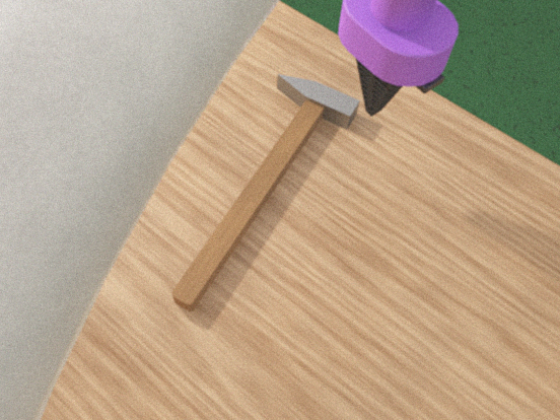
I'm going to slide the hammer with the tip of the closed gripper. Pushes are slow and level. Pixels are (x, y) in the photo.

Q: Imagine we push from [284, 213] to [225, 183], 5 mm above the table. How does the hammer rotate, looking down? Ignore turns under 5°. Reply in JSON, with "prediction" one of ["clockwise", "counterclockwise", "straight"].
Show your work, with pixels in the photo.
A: In the photo, it goes mostly left.
The center of mass is at [312, 115].
The push's line passes below the center of mass.
Pushing left, below the center of mass, turns it clockwise.
Answer: {"prediction": "clockwise"}
